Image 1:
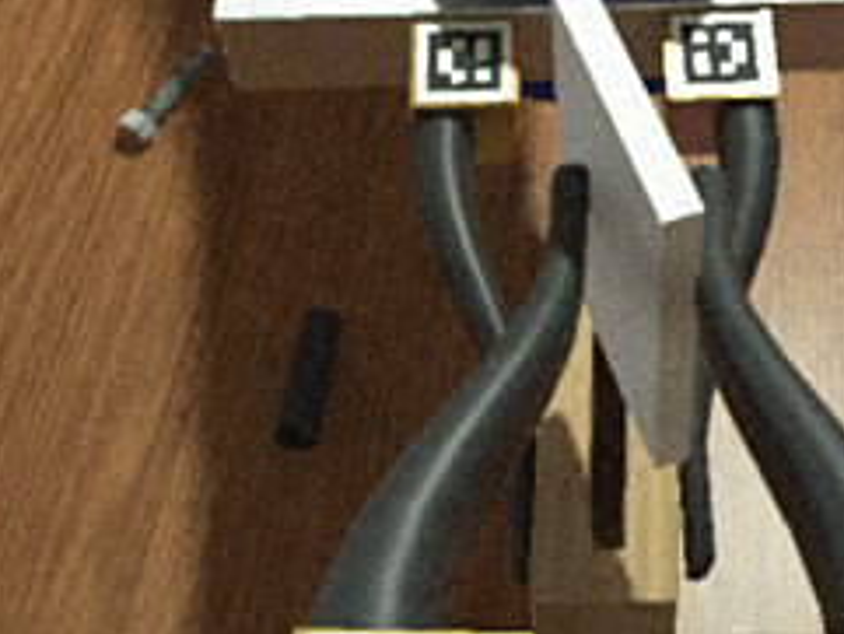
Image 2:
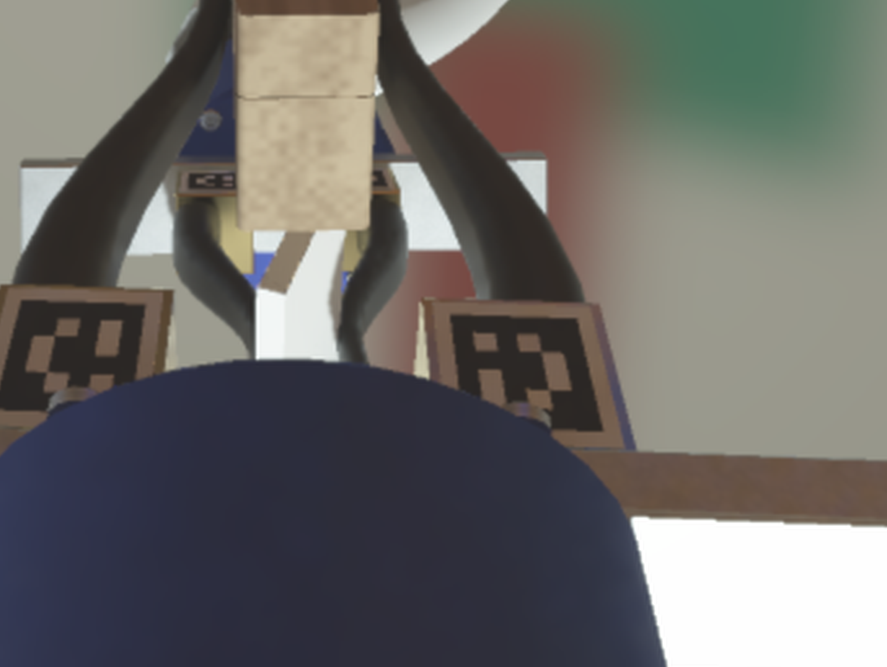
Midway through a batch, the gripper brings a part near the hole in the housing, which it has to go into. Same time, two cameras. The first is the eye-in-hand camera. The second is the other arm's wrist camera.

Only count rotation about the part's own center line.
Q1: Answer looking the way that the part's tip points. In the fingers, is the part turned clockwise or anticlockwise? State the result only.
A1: Anticlockwise

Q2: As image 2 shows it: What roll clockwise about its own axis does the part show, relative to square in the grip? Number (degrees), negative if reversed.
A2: +22
